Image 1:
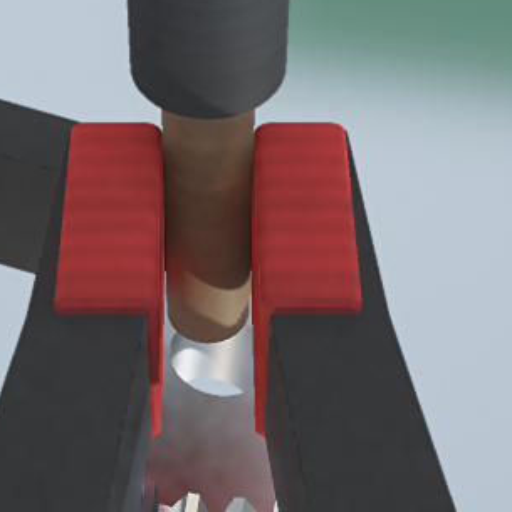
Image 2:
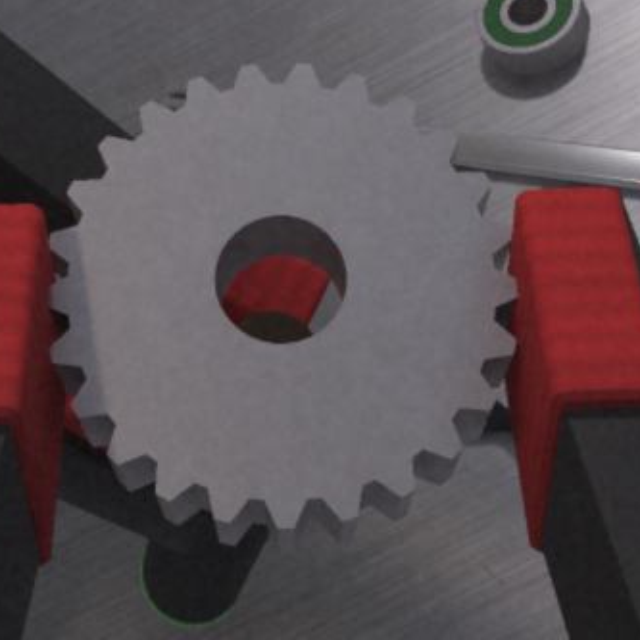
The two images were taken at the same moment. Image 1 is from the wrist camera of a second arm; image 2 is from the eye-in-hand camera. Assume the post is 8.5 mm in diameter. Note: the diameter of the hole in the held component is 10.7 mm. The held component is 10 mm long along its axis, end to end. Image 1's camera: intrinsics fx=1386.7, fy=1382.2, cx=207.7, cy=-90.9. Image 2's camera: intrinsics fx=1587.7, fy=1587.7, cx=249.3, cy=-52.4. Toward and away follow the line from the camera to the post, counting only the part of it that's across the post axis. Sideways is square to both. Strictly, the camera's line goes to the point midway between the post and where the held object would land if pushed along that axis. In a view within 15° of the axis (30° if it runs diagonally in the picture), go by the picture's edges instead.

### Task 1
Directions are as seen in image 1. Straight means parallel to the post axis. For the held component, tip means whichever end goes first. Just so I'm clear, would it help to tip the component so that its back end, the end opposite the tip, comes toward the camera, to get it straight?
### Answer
No
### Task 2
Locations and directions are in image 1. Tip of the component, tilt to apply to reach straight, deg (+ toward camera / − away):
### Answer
6°
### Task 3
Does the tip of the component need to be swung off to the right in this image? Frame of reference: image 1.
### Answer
No.
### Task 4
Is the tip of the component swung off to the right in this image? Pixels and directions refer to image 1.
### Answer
Yes.
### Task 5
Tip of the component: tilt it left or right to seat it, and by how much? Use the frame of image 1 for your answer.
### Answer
Left by 6°
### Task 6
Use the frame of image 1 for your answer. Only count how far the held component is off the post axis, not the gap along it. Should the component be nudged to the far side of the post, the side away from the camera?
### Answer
Yes
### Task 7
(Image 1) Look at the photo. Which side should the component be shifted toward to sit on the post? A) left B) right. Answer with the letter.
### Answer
A
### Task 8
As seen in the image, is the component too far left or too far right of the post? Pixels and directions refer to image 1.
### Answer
Too far right
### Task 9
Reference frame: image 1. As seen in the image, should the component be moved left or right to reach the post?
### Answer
Left
